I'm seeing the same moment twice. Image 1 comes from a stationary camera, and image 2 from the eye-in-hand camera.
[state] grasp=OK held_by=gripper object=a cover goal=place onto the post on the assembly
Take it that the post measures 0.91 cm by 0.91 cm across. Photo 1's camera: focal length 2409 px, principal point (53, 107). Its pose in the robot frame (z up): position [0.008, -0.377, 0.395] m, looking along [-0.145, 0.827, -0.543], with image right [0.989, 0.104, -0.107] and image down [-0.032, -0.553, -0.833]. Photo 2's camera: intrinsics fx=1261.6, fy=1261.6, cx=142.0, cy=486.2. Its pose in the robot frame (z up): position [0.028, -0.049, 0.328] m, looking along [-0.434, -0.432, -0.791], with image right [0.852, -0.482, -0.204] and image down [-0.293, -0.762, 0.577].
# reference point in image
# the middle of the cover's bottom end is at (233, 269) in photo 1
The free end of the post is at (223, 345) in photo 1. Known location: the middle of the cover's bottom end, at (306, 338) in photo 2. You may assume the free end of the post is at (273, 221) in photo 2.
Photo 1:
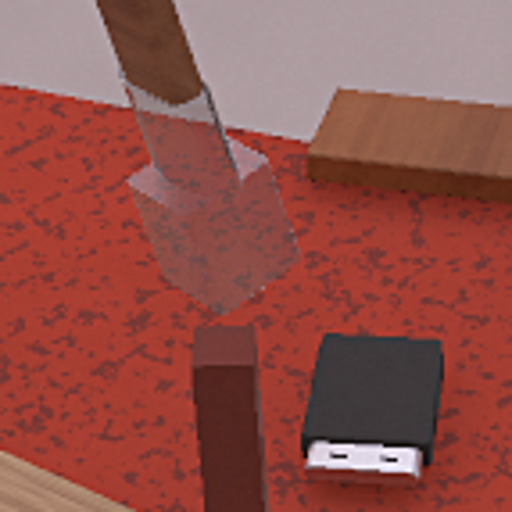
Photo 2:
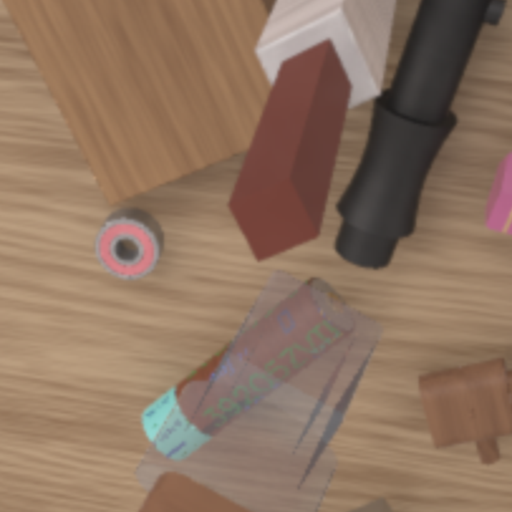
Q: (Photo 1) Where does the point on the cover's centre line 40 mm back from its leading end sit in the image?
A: (146, 35)
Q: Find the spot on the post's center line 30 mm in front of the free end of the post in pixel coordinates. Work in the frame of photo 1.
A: (208, 178)
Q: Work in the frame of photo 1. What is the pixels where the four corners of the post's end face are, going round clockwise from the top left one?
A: (194, 326), (255, 325), (253, 365), (190, 366)
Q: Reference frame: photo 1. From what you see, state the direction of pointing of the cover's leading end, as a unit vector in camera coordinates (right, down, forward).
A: [0.32, 0.80, 0.51]
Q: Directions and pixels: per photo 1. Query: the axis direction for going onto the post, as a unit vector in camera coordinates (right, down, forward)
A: [0.11, 0.83, 0.54]
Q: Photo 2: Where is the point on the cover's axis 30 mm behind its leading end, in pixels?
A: (224, 498)
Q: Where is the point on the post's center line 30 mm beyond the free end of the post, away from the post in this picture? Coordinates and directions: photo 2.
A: (240, 329)
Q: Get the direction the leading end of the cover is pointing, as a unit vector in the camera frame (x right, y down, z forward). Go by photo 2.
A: [0.38, -0.64, 0.67]
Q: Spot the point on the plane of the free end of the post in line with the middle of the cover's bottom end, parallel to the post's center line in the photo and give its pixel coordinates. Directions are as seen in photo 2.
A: (321, 265)
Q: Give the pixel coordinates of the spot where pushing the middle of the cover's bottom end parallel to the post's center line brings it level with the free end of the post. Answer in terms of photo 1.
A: (242, 382)
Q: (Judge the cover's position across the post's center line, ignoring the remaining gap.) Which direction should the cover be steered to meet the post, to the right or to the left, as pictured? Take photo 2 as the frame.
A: It should be steered to the left.
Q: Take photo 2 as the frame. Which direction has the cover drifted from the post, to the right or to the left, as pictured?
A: It has drifted to the right.
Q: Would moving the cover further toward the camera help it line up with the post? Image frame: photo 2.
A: Yes
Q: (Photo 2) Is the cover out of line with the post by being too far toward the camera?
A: No
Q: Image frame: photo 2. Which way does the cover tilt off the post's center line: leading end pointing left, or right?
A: Right
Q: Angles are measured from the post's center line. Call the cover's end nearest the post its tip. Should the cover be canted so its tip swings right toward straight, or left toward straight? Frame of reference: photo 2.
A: Left
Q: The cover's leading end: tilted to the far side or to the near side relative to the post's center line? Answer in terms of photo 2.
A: Near side
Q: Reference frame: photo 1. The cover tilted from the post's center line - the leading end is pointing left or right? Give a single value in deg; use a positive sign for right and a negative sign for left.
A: 12.5
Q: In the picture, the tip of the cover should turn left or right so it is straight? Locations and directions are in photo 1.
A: left
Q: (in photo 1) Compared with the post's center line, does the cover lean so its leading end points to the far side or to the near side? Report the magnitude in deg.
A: Near side, 0.2°
